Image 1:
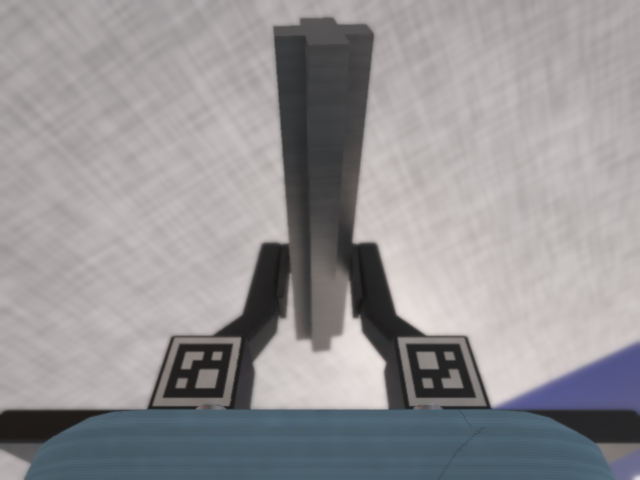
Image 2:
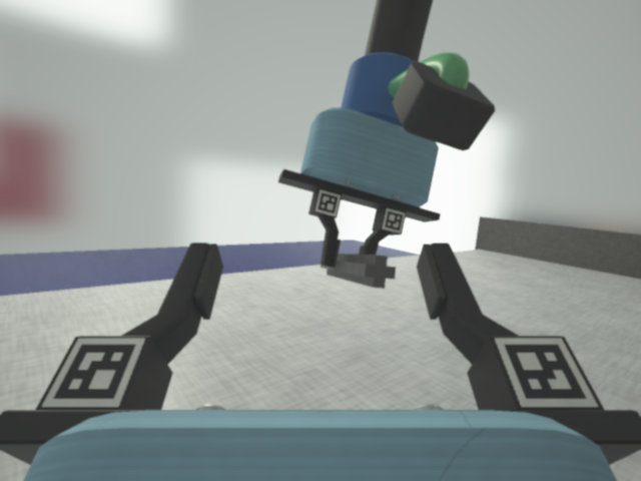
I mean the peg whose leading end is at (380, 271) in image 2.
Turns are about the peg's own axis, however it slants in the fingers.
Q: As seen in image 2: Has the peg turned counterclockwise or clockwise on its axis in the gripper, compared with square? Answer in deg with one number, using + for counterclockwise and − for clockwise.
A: 7
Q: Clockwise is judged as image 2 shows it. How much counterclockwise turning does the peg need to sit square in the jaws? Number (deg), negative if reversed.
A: -7
